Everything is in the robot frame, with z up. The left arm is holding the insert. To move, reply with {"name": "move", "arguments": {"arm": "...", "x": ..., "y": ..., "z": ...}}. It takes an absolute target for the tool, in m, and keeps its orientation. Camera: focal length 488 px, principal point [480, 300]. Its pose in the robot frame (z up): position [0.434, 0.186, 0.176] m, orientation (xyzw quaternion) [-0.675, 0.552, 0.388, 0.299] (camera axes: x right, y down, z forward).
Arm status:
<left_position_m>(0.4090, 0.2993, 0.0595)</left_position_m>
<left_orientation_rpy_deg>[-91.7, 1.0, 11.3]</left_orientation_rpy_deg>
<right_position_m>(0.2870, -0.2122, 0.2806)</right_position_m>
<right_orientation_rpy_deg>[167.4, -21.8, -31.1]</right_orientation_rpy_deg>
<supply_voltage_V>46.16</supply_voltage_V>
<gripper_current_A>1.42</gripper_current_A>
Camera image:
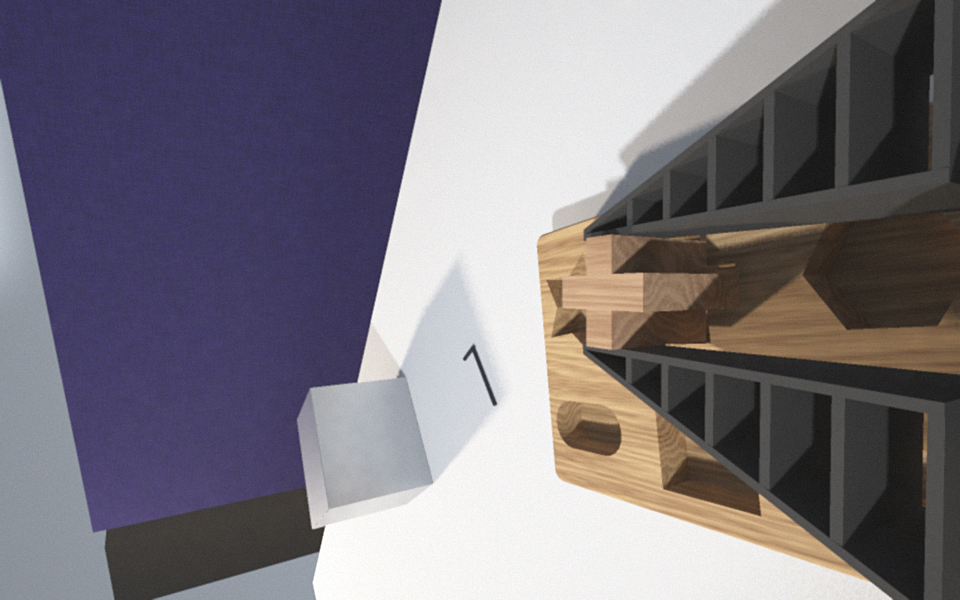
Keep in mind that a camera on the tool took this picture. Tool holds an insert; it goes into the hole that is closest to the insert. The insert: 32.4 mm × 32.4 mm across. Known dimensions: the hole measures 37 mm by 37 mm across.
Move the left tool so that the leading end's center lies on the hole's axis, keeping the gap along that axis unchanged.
{"name": "move", "arguments": {"arm": "left", "x": 0.4081, "y": 0.3044, "z": 0.0595}}
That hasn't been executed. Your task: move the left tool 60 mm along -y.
{"name": "move", "arguments": {"arm": "left", "x": 0.4090, "y": 0.2393, "z": 0.0595}}
